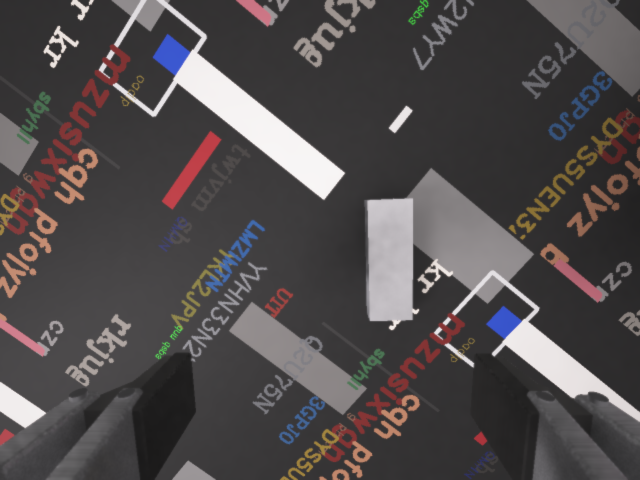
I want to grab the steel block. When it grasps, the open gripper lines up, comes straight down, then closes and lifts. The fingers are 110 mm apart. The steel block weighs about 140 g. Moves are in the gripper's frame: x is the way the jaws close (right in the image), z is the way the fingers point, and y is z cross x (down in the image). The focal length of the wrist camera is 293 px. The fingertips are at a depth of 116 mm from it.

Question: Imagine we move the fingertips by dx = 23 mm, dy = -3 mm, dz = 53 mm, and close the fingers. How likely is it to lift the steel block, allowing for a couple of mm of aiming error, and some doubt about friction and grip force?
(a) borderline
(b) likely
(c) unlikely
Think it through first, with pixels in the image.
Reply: Open fingertips: (274, 321) and (468, 321)
Their height above the table: 4 mm
Way in: clear.
The fingers overlap it by 8 mm from their tips.
Width at the pads: 23 mm
Once gripped, the pads press on it head-on.
Weight: about 140 g
Center of mass: (388, 259), 30 mm horizontally from the middle of where it's gripped
The pads can hold that.
Answer: b
